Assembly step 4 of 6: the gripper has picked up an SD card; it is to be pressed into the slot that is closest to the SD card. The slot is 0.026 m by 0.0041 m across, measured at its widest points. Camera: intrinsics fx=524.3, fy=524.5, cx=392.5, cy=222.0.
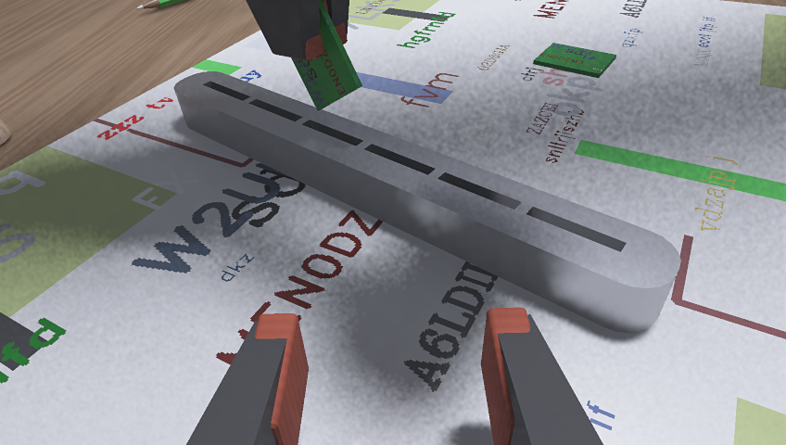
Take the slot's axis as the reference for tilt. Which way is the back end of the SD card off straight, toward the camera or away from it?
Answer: Away from the camera, by 30°.
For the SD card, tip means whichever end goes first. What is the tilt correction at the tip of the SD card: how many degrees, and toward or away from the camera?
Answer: 30° away from the camera
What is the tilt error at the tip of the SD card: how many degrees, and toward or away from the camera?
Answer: 30° toward the camera
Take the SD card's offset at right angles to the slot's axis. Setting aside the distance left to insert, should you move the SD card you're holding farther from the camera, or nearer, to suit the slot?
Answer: Farther
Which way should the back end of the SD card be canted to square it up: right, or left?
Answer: It should be canted right.
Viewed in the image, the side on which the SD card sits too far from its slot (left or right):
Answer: Right
